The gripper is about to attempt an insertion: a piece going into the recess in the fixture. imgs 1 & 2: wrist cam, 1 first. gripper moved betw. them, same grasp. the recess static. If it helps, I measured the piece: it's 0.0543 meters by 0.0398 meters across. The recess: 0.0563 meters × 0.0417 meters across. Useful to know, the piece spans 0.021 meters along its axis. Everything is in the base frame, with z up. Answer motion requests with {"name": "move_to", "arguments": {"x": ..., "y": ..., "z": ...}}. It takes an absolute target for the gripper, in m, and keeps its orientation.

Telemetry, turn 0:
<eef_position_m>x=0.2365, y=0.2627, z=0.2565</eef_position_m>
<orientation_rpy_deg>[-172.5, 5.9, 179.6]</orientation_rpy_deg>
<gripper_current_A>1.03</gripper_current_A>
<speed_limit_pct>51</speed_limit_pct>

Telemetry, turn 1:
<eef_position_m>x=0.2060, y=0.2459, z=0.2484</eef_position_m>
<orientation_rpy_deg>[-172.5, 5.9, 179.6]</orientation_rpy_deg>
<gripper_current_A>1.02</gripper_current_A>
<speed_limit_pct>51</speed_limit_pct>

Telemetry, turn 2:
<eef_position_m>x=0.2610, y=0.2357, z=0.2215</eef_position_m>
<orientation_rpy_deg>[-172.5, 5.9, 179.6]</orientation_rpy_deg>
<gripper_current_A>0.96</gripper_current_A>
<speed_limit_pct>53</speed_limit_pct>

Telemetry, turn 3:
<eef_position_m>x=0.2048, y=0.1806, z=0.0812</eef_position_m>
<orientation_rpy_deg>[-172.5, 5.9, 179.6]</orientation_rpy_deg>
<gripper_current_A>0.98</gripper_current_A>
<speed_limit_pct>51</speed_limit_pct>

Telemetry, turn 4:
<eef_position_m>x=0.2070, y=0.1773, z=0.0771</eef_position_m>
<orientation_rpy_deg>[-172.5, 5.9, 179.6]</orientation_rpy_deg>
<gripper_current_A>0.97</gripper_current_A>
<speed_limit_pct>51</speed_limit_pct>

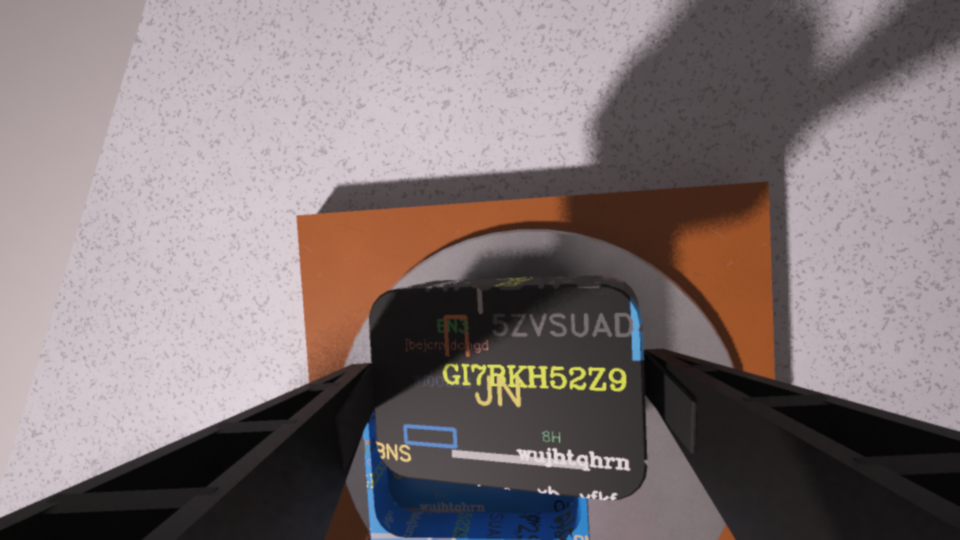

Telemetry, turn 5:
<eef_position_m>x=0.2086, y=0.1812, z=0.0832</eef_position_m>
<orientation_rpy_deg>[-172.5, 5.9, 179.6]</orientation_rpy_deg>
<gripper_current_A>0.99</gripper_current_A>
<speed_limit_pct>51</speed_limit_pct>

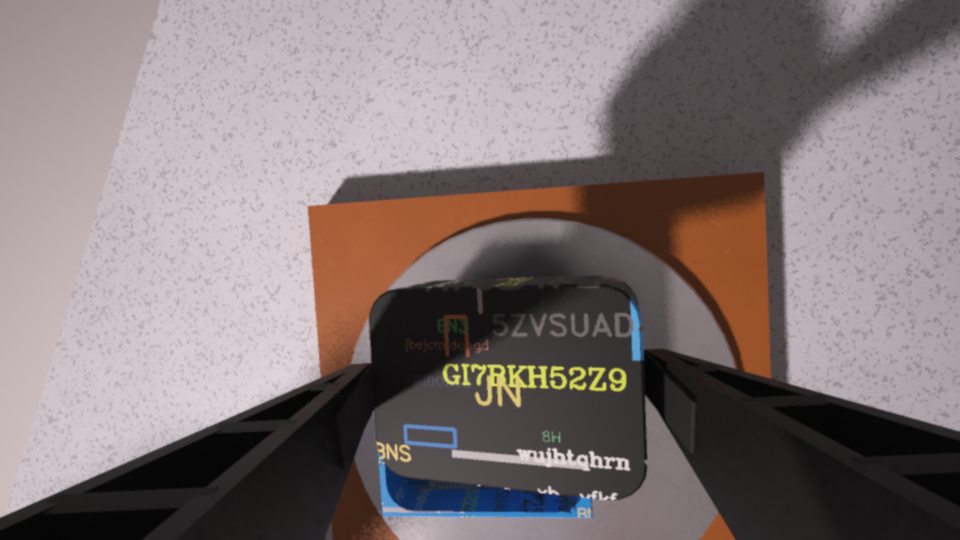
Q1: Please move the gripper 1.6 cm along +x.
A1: {"name": "move_to", "arguments": {"x": 0.2246, "y": 0.1812, "z": 0.0832}}
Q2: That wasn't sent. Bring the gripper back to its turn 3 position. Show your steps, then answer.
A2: Now at x=0.2086, y=0.1812, z=0.0832
Move by x=-0.0038, y=-0.0006, z=-0.0020
x: 0.2086 - 0.0038 = 0.2048
y: 0.1812 - 0.0006 = 0.1806
z: 0.0832 - 0.0020 = 0.0812
=> {"name": "move_to", "arguments": {"x": 0.2048, "y": 0.1806, "z": 0.0812}}
